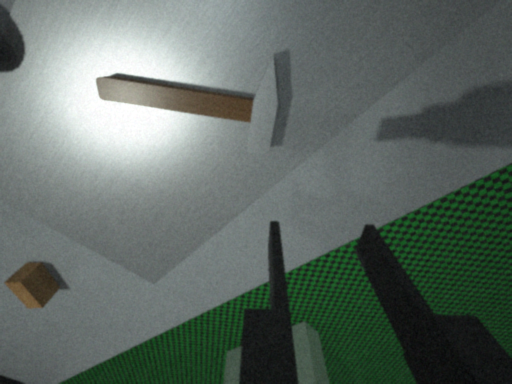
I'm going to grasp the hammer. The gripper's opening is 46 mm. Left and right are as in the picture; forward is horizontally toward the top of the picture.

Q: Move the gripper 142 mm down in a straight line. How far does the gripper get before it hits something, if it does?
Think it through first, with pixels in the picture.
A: Path of the gripper's tip: (318, 236) to (289, 149)
Height above the table: 154 mm to 12 mm
After 131 mm, a finger hits the hammer at (268, 143).
Answer: About 131 mm
